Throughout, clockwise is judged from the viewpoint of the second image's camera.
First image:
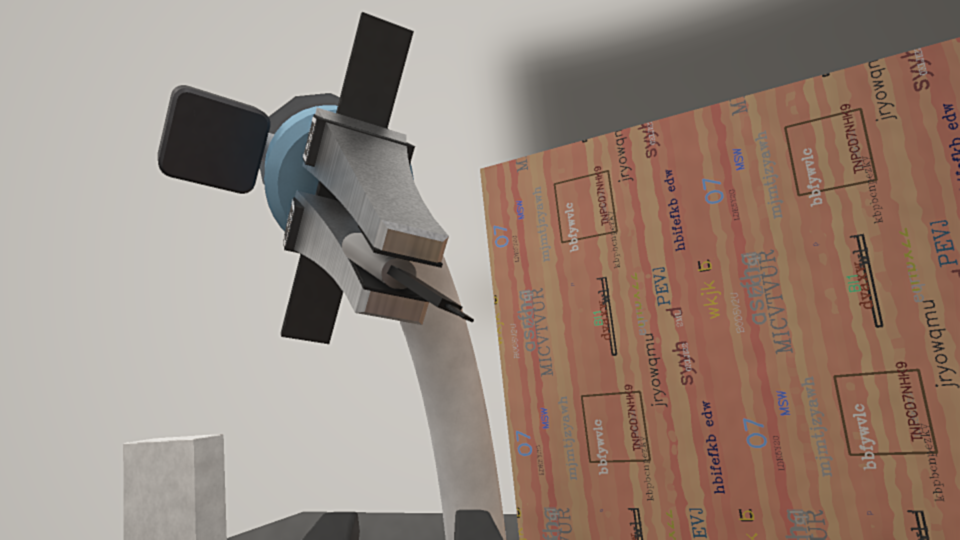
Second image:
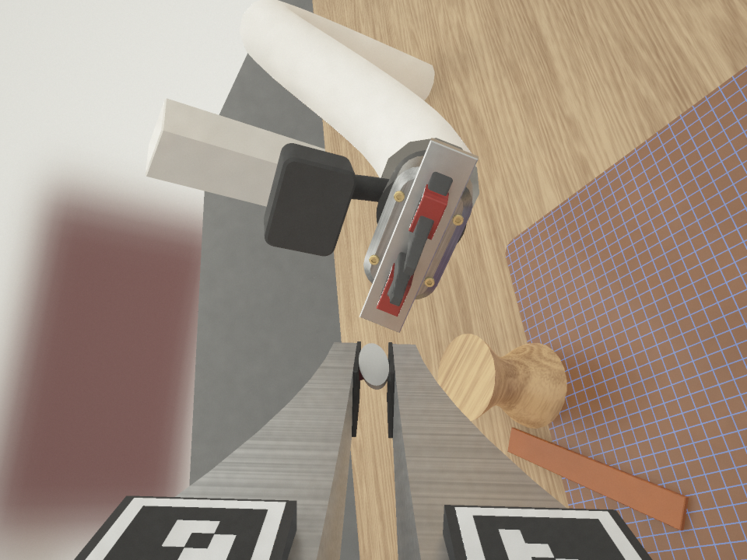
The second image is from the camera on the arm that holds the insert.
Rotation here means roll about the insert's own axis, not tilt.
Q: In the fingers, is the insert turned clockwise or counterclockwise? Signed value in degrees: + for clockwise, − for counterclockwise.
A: -15
